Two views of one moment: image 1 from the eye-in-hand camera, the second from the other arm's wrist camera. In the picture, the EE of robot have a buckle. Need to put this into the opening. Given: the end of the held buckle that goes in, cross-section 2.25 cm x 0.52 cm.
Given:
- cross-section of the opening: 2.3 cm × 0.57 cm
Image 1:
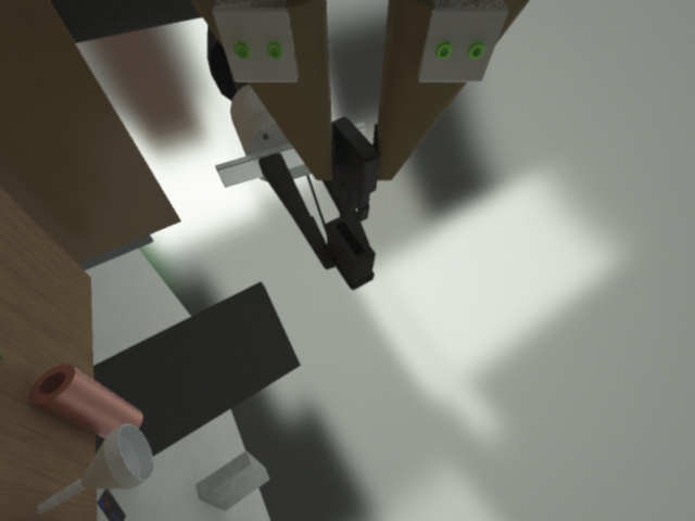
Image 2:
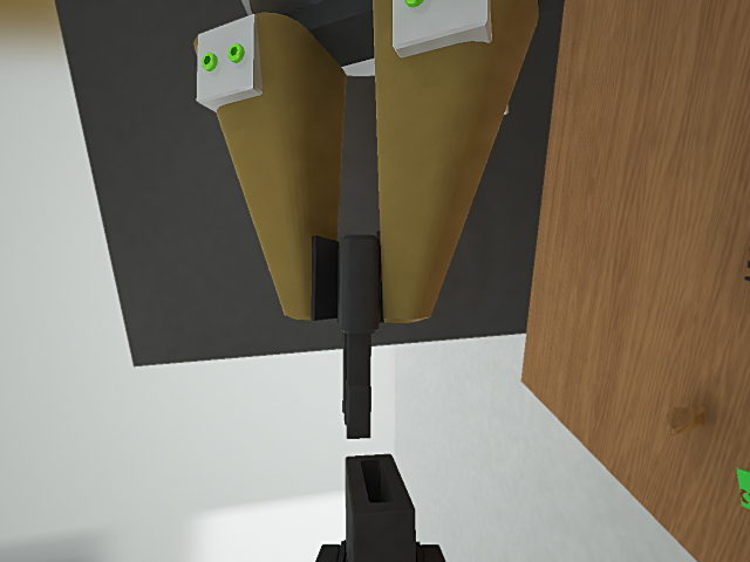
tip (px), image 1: (353, 206)
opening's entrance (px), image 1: (350, 238)
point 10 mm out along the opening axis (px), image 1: (350, 227)
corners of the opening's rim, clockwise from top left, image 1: (334, 225), (343, 221), (366, 251), (356, 256)
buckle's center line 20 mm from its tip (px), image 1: (353, 178)
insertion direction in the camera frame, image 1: [-0.01, 0.45, 0.89]
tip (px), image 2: (355, 423)
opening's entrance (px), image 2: (375, 478)
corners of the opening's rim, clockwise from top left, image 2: (360, 460), (380, 459), (394, 501), (369, 503)
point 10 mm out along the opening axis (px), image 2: (375, 438)
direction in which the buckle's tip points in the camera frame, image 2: [0.00, 1.00, -0.04]
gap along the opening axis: 16.3 mm
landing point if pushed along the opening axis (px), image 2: (355, 493)
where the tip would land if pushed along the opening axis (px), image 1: (352, 225)
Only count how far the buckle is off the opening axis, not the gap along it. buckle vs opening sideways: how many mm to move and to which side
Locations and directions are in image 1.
0.9 mm, left
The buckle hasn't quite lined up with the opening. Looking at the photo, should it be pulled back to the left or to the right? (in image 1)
It should be pulled back to the left.
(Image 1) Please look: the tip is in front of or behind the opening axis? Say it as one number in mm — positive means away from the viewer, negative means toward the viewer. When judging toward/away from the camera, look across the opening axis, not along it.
8.7
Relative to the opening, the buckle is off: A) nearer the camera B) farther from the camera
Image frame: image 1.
B
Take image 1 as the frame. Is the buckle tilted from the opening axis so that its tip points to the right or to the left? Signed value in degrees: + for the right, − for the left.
1
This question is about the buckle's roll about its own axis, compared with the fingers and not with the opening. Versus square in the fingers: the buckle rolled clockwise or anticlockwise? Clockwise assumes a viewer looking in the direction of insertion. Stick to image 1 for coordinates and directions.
anticlockwise
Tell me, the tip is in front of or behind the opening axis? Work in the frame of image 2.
in front
